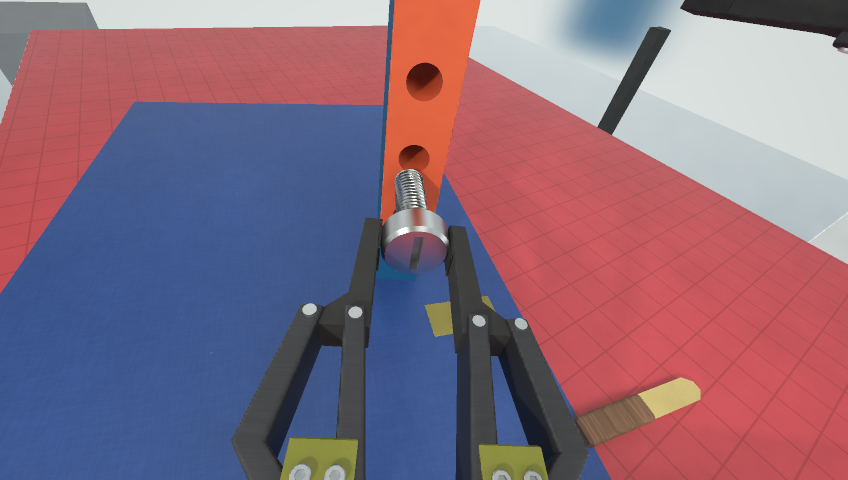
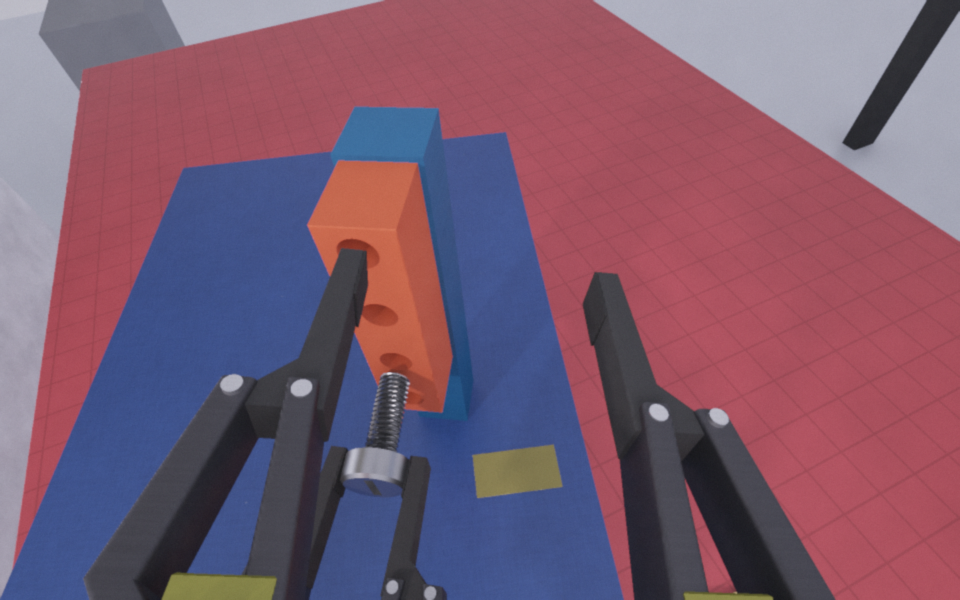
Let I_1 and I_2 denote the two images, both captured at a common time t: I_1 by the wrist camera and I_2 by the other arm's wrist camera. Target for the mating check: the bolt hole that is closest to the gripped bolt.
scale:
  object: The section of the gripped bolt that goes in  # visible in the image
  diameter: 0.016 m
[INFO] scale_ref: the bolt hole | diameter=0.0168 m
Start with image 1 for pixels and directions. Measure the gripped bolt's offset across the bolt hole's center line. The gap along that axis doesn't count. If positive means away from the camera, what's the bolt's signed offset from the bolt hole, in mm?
+10.6 mm

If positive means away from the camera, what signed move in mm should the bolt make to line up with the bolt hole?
-10.6 mm

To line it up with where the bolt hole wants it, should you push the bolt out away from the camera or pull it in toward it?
Pull in

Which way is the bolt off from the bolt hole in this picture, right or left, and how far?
Left, 3.2 mm

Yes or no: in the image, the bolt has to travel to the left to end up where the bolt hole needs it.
No

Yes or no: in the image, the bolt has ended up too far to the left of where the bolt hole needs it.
Yes

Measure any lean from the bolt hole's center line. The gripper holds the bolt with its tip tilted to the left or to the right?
The tip is tilted to the left.

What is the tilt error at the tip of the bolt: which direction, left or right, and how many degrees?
Left, 2.6°

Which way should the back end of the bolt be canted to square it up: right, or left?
It should be canted left.
